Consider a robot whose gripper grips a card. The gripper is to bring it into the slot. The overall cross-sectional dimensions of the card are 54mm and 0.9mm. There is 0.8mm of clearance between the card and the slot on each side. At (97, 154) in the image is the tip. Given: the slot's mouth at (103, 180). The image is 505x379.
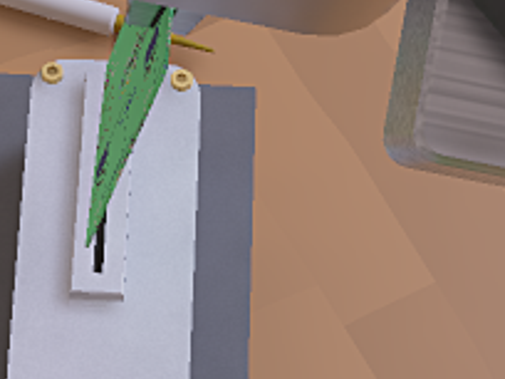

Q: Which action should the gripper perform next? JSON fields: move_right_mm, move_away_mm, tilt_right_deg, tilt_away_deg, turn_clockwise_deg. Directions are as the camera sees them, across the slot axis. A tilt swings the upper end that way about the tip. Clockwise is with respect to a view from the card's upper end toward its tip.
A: {"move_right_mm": 1.8, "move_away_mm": 8.2, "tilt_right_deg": -11, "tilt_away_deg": 0, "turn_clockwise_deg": -3}
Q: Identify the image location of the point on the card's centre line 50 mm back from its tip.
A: (140, 52)
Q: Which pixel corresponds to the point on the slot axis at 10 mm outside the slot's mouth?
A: (104, 161)
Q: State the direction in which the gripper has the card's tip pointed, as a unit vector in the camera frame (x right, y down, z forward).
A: [-0.22, 0.46, 0.86]
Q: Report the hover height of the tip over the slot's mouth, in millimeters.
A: 28 mm
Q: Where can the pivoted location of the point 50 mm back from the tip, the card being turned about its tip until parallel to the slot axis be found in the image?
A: (99, 48)
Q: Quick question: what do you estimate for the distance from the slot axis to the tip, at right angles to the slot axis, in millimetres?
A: 8 mm
